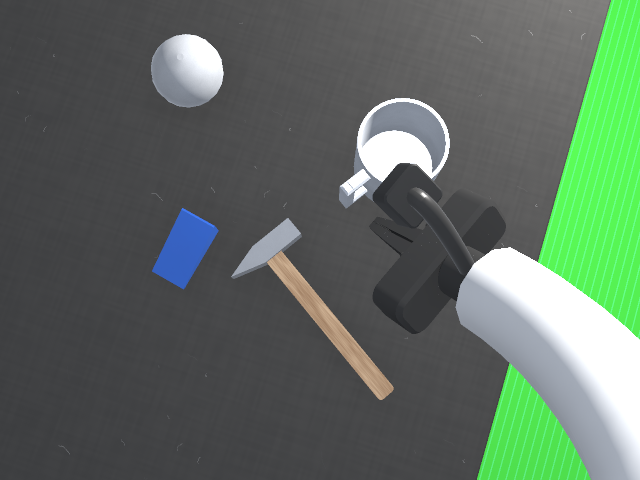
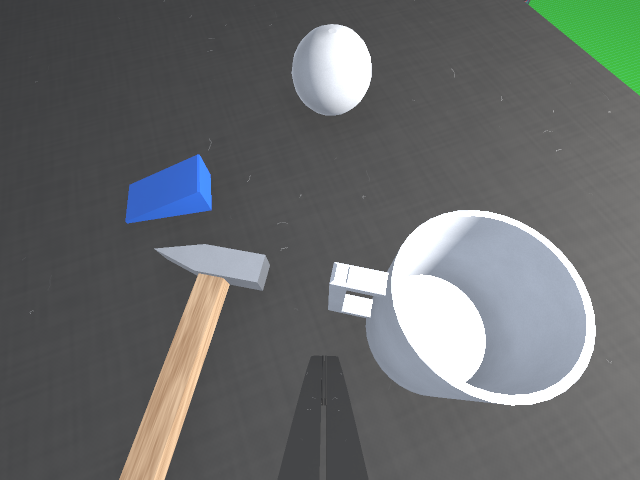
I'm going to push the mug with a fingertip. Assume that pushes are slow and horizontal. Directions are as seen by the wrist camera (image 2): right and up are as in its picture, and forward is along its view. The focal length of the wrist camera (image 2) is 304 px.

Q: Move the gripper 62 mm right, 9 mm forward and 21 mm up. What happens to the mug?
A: It slides along with almost no turn.

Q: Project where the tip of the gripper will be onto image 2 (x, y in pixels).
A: [446, 308]
